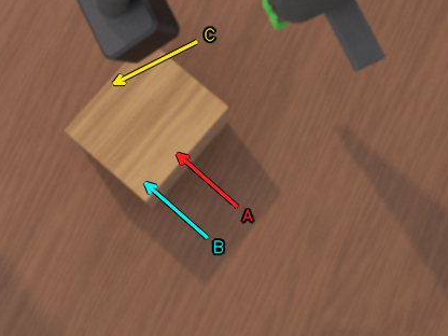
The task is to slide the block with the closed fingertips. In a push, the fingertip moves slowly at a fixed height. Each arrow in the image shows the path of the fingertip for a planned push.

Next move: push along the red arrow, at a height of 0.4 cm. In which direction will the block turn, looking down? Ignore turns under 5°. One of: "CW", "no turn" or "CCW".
no turn
